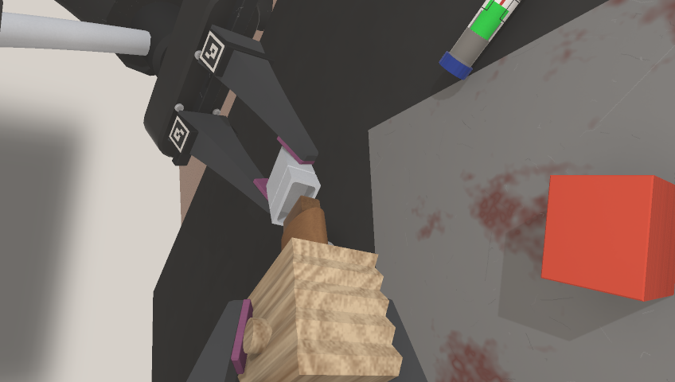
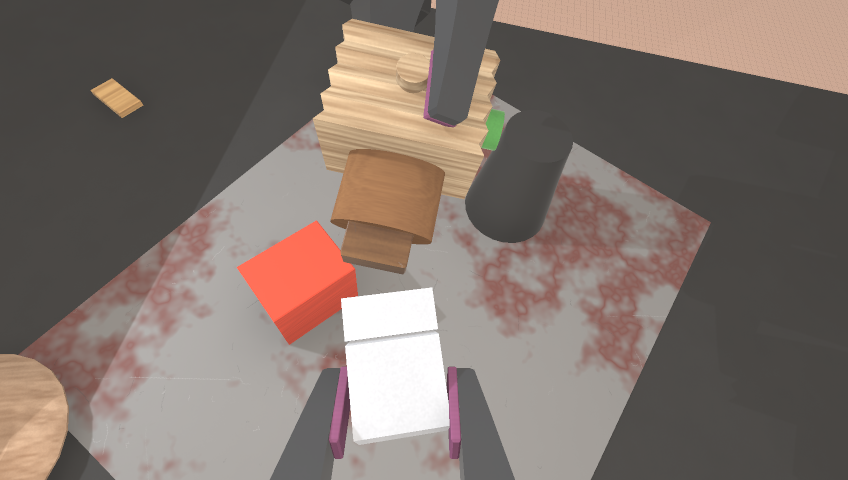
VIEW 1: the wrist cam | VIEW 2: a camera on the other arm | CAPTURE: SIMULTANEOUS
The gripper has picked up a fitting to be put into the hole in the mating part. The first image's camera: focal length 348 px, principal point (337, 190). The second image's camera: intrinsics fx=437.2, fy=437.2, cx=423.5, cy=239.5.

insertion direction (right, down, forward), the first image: [-0.25, -0.49, 0.83]
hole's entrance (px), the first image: (296, 204)
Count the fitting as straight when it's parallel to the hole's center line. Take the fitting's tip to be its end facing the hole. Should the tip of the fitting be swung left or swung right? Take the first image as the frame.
It should be swung left.
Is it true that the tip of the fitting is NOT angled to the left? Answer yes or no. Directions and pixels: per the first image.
yes
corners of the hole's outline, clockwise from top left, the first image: (293, 181), (316, 187), (298, 226), (276, 221)
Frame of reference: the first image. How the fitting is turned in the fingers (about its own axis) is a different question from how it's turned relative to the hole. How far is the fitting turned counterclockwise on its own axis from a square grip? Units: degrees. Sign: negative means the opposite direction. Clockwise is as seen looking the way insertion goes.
-28
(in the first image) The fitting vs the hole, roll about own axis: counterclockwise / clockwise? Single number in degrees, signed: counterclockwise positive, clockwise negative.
0
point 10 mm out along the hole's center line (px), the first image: (299, 217)
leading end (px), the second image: (373, 265)
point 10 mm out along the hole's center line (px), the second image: (382, 261)
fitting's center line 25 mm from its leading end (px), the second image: (392, 185)
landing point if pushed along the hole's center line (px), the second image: (376, 297)
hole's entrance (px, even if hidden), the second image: (386, 296)
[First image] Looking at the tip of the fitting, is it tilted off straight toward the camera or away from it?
Toward
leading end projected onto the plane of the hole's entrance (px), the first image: (297, 199)
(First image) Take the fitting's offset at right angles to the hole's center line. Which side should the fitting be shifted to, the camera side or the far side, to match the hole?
The far side, 2.6 mm.
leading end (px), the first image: (300, 210)
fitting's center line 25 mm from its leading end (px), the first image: (304, 263)
